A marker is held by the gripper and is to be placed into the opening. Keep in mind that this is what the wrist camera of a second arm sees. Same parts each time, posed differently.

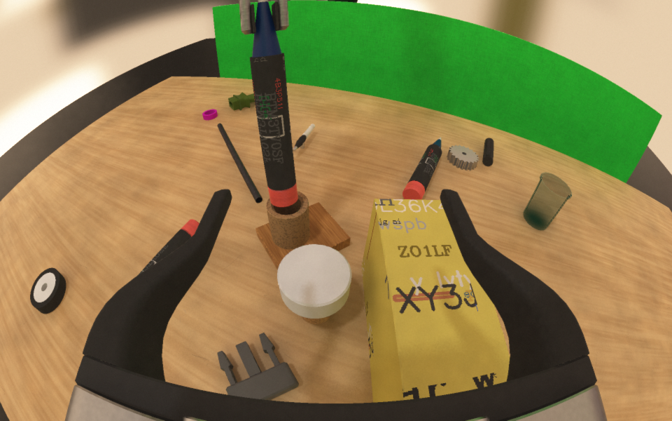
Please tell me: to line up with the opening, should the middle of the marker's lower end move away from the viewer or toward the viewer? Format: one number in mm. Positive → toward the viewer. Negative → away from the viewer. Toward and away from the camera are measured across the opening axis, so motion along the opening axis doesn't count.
-1
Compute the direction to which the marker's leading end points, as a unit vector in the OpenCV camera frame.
[0.03, 0.81, 0.58]

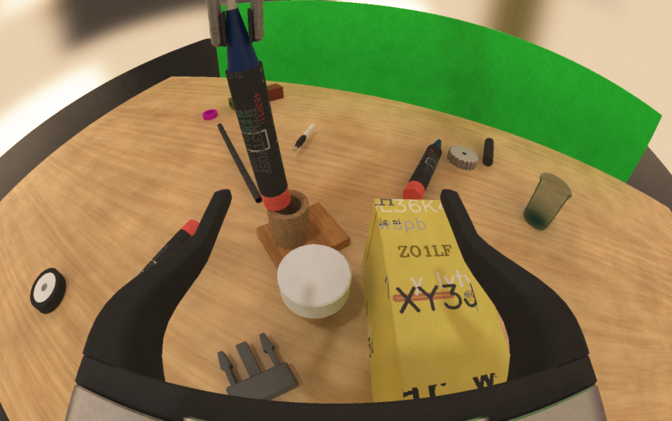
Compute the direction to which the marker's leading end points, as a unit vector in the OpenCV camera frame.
[0.06, 0.68, 0.73]
